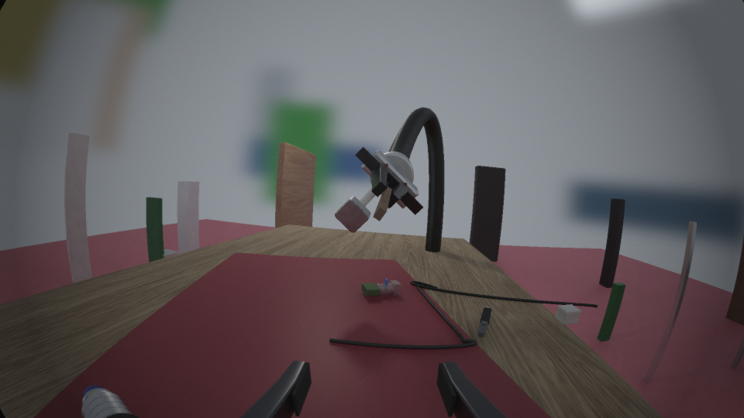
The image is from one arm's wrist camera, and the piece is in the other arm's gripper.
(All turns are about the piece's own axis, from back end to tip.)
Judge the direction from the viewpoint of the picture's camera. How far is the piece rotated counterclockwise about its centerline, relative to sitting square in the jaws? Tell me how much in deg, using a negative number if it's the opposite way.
11
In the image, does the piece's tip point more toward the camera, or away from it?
Toward
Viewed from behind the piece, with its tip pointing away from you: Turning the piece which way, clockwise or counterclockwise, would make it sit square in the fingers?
Counterclockwise
